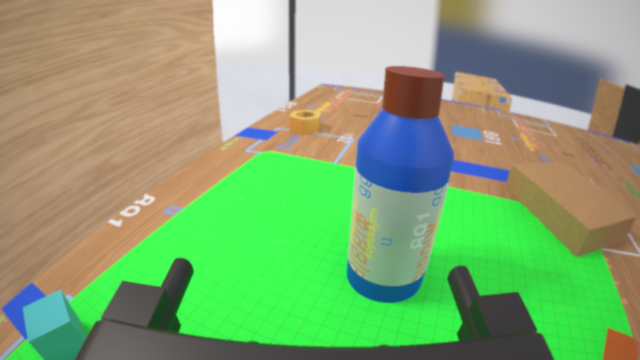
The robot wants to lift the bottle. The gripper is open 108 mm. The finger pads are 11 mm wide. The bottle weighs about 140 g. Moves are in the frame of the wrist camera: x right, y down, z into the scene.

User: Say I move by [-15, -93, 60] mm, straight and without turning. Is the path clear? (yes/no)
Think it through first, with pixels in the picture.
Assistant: Path of the gripper's tip: [320, 274] to [295, 87]
Height above the table: 54 mm to 107 mm
After 37 mm, a finger hits the bottle at [427, 200].
Answer: no
